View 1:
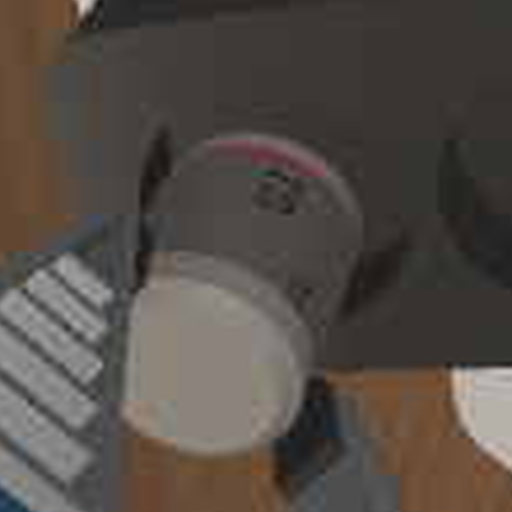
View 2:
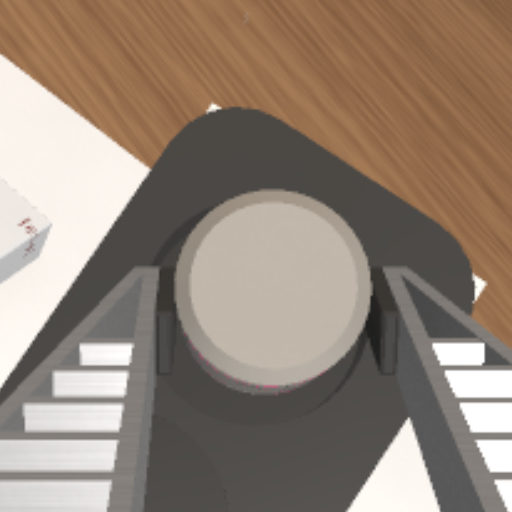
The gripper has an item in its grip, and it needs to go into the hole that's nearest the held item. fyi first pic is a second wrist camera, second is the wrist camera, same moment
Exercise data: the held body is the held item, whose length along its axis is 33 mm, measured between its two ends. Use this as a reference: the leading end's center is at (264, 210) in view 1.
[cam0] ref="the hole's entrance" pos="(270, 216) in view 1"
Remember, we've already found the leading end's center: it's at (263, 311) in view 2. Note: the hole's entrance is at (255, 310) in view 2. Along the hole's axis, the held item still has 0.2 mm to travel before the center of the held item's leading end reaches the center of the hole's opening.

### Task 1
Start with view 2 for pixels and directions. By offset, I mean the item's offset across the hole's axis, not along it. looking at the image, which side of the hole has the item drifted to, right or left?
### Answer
right

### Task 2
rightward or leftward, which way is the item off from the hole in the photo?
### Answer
rightward

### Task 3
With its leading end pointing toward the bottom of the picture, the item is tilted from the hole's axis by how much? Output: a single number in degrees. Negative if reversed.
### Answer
0

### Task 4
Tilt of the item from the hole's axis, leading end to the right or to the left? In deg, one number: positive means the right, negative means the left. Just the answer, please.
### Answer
0
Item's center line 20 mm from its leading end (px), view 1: (219, 308)
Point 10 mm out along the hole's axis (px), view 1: (249, 263)
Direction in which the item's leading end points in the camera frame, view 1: [0.35, -0.62, 0.70]
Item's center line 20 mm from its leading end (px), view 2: (269, 296)
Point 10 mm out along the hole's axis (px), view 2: (258, 303)
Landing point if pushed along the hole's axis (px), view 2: (263, 311)
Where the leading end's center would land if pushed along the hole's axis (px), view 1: (264, 210)

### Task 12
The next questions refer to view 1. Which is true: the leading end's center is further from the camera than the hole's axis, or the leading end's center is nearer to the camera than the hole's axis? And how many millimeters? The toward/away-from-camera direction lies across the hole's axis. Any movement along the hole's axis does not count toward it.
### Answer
0.5 mm nearer
